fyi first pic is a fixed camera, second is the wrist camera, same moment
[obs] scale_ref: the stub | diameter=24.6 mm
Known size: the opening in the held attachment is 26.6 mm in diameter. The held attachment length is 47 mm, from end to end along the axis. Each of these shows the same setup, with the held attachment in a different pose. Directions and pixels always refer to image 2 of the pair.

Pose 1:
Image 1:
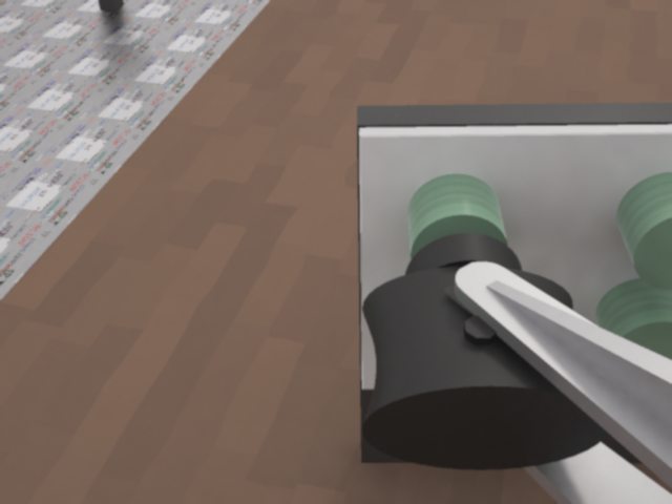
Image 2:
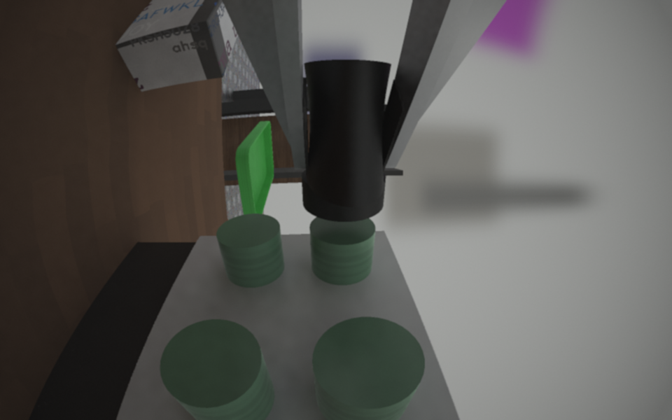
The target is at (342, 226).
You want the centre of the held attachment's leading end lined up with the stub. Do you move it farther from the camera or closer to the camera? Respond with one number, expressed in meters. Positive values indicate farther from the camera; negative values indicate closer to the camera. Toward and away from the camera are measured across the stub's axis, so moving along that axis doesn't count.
0.0000
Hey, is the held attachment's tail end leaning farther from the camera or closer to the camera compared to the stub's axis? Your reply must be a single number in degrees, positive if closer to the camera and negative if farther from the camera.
0.0
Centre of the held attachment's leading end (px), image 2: (343, 202)

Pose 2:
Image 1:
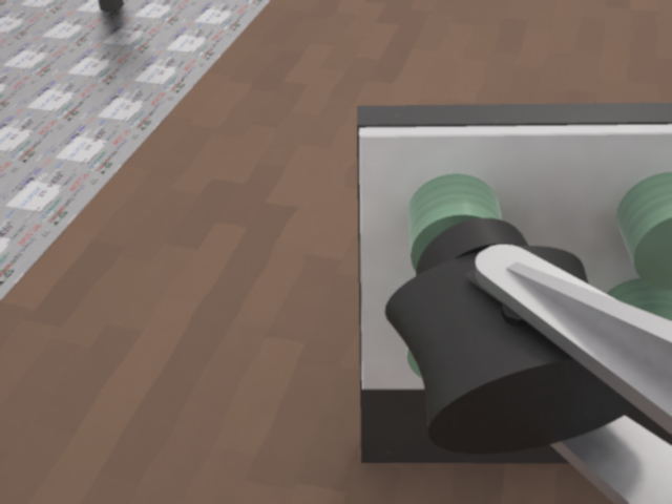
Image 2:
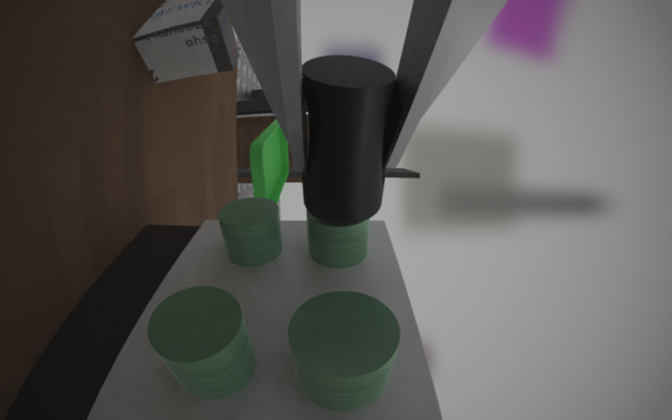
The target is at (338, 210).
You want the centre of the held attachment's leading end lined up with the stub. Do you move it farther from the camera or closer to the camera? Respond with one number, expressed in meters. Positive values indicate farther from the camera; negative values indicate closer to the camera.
0.0023
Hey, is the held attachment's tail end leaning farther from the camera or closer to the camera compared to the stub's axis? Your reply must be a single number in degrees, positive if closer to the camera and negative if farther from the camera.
12.4
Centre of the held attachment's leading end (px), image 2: (342, 198)

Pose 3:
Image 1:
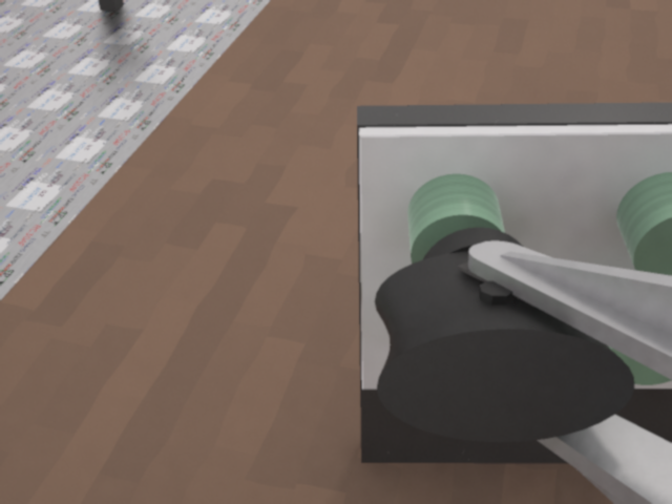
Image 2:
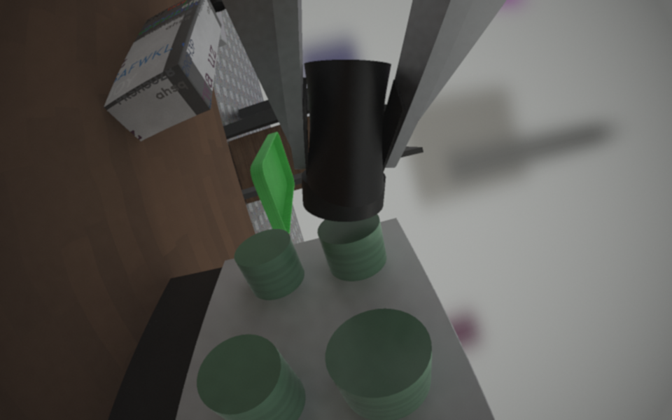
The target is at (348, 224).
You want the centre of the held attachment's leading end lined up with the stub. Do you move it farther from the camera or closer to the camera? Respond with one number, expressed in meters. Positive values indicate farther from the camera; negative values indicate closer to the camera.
0.0029
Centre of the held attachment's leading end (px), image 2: (343, 202)

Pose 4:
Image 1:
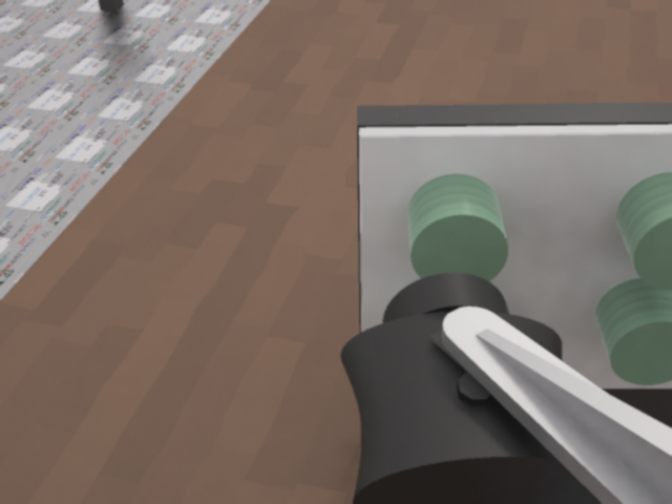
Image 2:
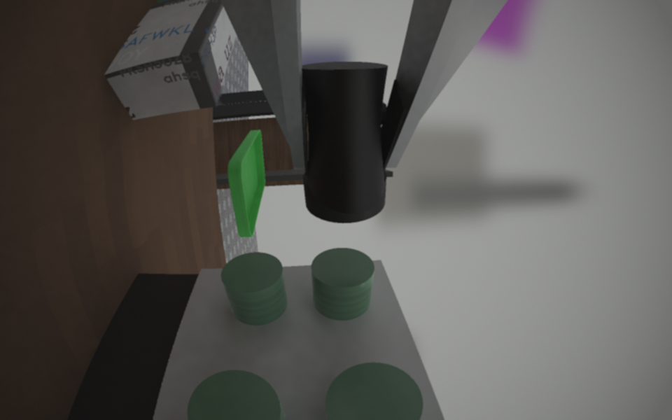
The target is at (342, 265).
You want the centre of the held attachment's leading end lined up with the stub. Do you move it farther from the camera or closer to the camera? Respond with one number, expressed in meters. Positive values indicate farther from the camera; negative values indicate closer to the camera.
-0.0058
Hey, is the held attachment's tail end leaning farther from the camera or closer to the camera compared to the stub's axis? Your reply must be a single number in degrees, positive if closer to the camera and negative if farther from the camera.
5.1
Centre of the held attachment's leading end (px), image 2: (345, 200)

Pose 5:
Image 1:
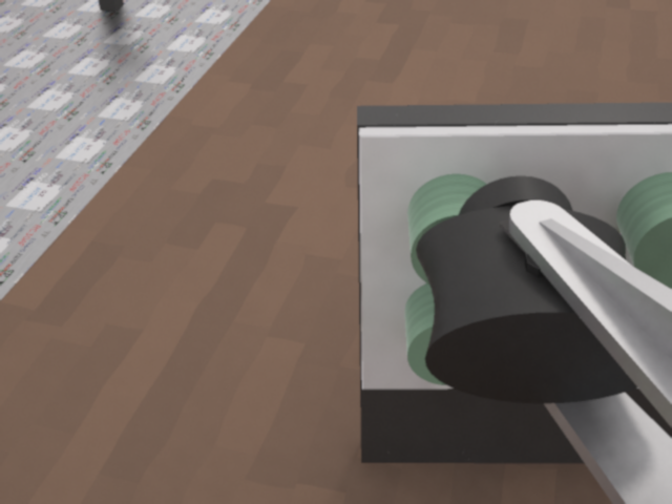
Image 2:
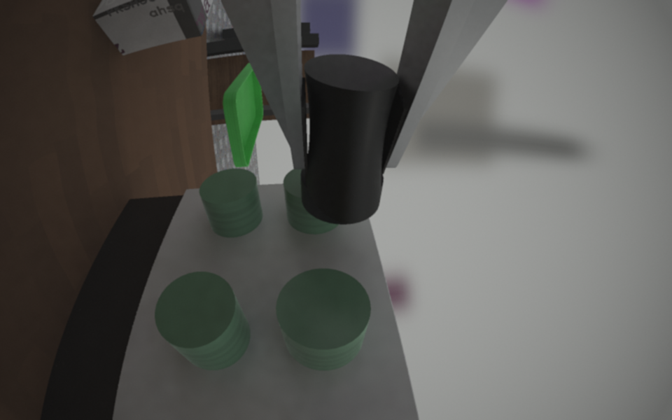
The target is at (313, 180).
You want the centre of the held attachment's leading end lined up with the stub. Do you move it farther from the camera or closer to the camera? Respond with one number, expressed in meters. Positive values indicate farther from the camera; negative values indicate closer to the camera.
0.0120
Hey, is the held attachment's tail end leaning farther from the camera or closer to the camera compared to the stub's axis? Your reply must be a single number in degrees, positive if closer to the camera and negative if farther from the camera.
-0.1
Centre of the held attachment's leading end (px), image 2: (340, 198)

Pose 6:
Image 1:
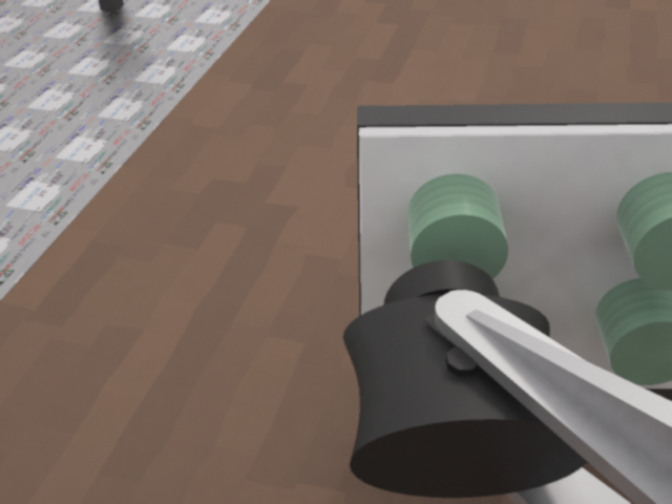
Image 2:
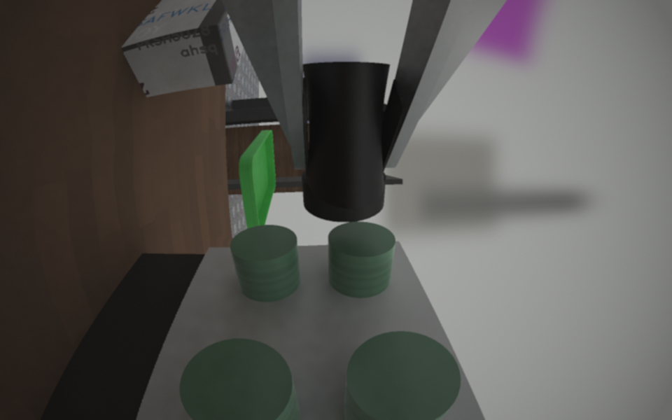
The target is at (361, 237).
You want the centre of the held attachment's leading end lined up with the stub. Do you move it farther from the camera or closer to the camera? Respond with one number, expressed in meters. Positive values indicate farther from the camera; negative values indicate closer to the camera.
-0.0041
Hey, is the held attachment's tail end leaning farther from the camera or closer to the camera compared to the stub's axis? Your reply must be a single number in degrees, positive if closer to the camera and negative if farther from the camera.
3.1
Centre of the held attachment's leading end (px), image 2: (343, 201)
